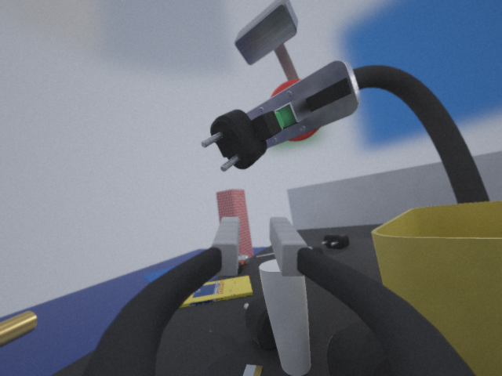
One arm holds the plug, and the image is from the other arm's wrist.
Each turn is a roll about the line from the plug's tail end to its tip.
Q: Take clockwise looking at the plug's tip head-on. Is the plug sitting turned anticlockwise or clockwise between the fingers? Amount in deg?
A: 12 deg anticlockwise

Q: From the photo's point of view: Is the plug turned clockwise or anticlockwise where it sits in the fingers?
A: anticlockwise
